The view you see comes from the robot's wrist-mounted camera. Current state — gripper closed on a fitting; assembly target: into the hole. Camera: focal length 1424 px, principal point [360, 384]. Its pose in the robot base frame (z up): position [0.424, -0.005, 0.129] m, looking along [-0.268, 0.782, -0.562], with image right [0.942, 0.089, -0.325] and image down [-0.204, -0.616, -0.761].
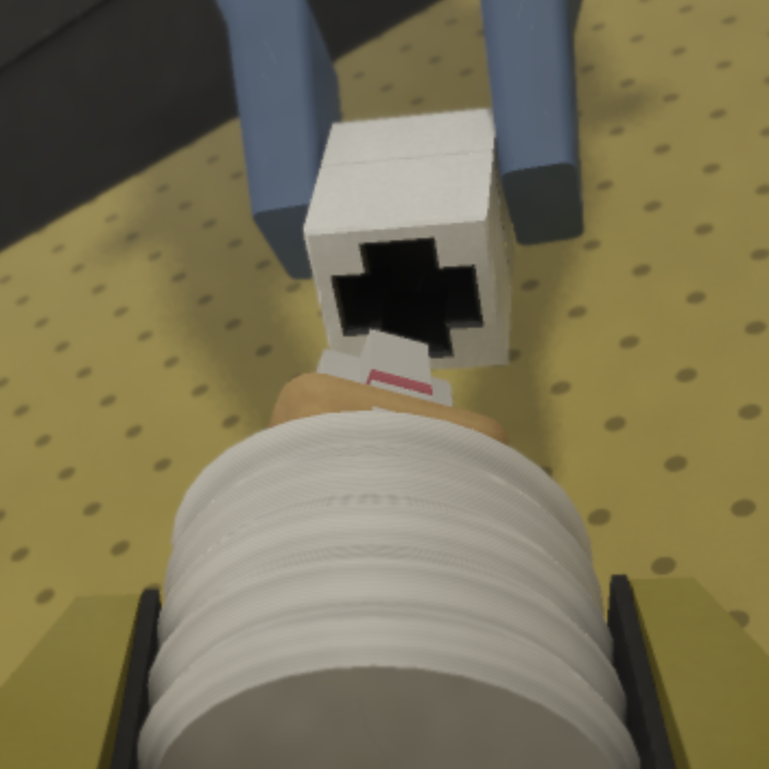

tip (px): [378, 387]
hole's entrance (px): [407, 301]
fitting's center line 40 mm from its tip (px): [387, 664]
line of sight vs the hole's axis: 35.2°
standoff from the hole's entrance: 10.0 mm
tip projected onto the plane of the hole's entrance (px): [388, 330]
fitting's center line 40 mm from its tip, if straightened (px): [324, 697]
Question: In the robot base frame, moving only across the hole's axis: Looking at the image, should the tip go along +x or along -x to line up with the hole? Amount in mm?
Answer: +x, 3.2 mm
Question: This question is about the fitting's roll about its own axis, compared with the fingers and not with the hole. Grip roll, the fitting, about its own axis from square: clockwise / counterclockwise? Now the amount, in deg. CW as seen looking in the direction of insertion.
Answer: clockwise, 19.6°
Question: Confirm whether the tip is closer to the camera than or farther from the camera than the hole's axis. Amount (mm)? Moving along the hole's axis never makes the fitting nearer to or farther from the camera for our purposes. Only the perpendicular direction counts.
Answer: farther, 4.1 mm
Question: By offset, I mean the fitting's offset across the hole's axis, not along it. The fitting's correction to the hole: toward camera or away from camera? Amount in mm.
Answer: Toward camera, 4.1 mm.
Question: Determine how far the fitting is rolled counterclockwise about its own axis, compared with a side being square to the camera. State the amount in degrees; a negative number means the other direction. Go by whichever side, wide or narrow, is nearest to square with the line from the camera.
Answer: -19.6
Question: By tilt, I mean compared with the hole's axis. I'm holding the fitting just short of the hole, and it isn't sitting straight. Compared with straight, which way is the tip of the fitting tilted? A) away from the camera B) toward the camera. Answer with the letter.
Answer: A
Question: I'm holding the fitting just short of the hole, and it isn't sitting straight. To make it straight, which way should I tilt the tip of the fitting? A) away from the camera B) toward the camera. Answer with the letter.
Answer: B
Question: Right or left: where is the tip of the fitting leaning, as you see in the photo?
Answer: left
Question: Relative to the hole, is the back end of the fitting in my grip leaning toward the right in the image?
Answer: Yes
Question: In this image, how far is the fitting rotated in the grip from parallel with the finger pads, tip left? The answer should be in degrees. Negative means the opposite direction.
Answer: 0.0
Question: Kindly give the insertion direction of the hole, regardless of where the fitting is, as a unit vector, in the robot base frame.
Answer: [0.03, 1.00, -0.01]
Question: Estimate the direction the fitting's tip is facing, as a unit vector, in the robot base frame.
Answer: [-0.12, 0.99, -0.06]
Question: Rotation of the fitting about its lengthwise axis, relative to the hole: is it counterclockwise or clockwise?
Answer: clockwise
